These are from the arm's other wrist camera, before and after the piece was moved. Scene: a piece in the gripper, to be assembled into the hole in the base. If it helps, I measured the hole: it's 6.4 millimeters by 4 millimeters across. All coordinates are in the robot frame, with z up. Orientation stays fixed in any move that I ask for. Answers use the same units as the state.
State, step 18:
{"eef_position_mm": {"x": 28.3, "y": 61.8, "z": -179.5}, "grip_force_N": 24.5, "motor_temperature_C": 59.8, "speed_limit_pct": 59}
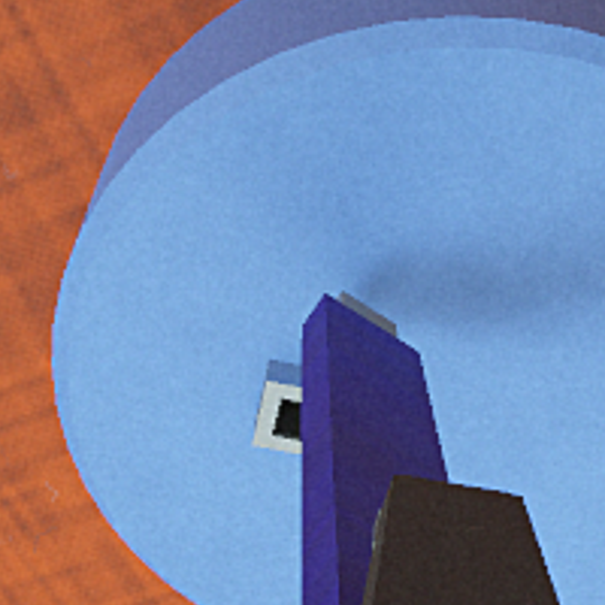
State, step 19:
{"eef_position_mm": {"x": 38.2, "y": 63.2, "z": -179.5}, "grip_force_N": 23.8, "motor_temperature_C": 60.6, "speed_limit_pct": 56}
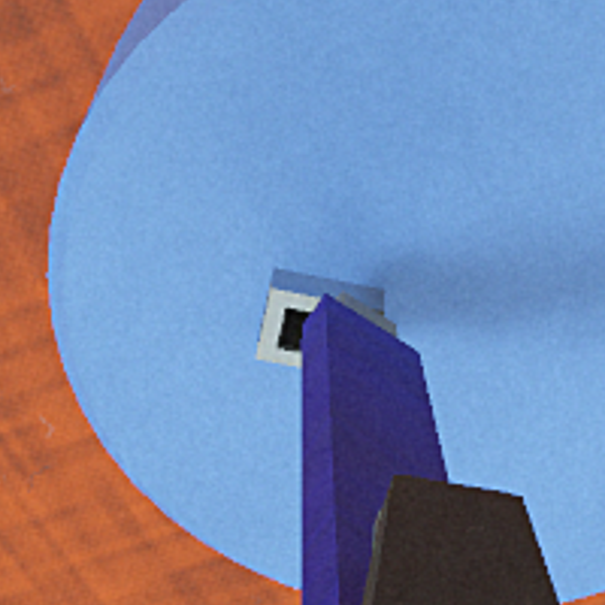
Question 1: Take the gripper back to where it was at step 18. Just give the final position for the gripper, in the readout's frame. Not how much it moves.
{"x": 28.3, "y": 61.8, "z": -179.5}
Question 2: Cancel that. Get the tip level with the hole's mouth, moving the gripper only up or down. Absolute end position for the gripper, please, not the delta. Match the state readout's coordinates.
{"x": 38.2, "y": 63.2, "z": -180.3}
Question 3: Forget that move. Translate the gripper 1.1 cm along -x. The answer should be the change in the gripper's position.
{"x": -11.0, "y": 0.0, "z": 0.0}
